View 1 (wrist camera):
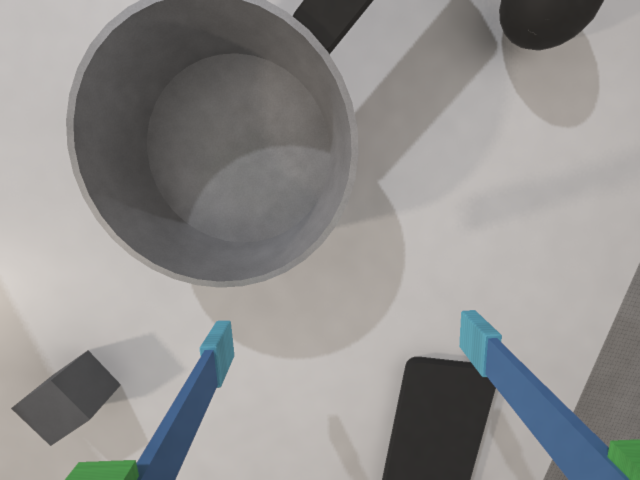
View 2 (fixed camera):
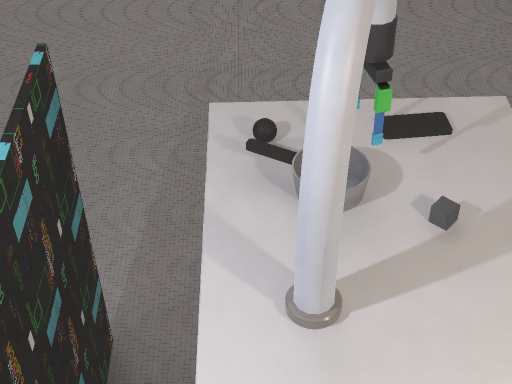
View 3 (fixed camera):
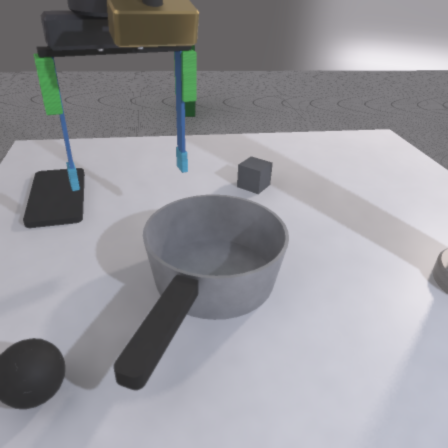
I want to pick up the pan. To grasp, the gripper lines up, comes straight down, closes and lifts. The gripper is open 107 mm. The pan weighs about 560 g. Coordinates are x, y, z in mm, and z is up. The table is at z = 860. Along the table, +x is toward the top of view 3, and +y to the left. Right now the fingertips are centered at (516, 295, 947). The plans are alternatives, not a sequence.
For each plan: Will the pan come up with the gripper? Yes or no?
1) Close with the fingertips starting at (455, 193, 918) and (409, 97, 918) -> No
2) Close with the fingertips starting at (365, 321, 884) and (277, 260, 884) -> No
